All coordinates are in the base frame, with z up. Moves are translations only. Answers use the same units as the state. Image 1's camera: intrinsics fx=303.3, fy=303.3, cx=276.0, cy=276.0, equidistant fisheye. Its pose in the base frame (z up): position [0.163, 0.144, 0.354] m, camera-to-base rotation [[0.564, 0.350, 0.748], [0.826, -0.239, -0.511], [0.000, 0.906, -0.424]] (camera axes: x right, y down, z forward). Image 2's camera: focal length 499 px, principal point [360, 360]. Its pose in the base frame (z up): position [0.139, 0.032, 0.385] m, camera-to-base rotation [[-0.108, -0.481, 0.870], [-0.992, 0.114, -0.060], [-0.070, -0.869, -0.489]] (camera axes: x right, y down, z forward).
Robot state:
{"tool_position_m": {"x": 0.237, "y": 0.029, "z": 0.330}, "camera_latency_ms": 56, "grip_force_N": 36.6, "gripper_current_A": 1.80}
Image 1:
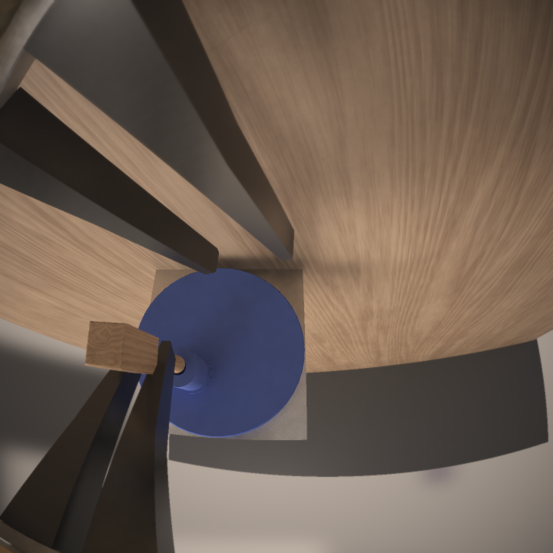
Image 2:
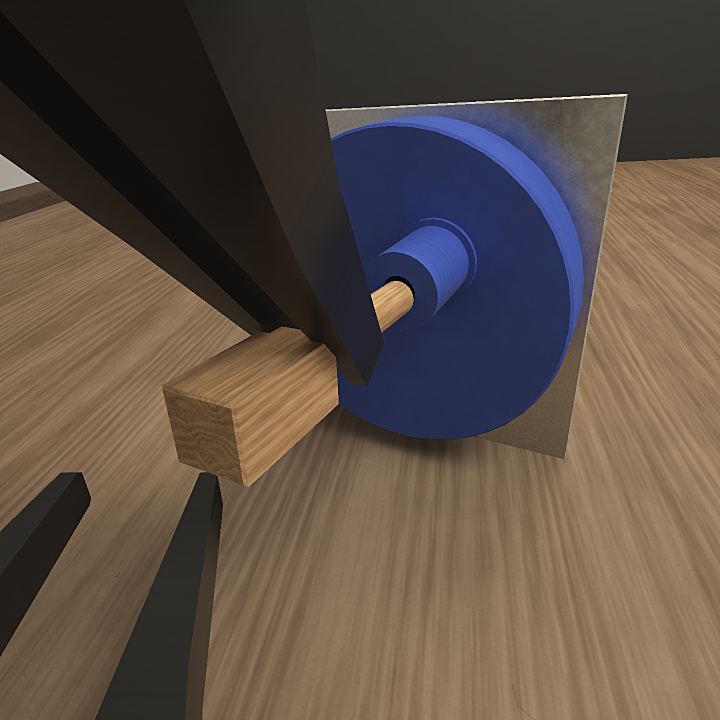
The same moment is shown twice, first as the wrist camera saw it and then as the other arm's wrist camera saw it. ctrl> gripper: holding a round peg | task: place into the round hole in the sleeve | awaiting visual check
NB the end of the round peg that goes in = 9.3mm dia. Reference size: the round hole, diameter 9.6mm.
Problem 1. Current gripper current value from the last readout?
1.80 A

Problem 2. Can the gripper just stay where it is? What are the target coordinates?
{"x": 0.237, "y": 0.029, "z": 0.330}

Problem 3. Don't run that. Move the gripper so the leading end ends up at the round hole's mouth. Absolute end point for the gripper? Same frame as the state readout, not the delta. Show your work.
Now at {"x": 0.237, "y": 0.029, "z": 0.330}
Move by {"x": 0.000, "y": 0.000, "z": 0.001}
x: 0.237 + 0.000 = 0.237
y: 0.029 + 0.000 = 0.029
z: 0.330 + 0.001 = 0.331
So: {"x": 0.237, "y": 0.029, "z": 0.331}
